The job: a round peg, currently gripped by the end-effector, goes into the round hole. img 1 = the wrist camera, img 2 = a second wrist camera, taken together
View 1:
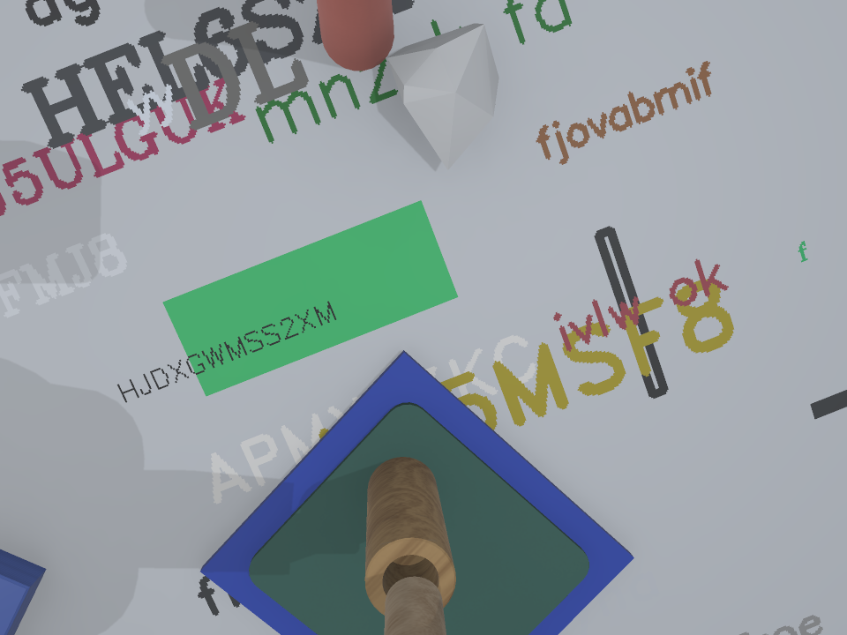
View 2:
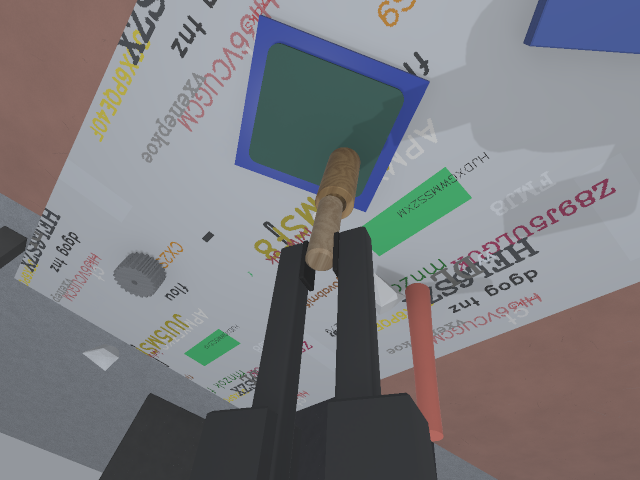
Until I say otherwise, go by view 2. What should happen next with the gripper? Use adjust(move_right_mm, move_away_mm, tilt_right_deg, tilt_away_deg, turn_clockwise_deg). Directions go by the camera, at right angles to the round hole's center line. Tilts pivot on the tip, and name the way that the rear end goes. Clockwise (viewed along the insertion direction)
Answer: adjust(1.6, 1.5, -2, 0, 0)
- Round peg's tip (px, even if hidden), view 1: (413, 600)
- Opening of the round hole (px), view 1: (410, 581)
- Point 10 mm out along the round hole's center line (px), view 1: (413, 606)
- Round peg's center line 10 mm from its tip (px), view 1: (414, 626)
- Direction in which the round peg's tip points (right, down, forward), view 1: [-0.04, -0.14, 0.99]
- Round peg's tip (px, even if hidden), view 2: (330, 205)
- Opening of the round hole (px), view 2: (334, 204)
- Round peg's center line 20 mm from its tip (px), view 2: (326, 227)
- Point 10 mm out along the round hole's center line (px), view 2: (331, 214)
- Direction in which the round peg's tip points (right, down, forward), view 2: [0.13, -0.61, 0.78]
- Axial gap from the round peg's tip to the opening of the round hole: 4 mm
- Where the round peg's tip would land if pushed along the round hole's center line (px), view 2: (331, 200)
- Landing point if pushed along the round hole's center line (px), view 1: (412, 590)
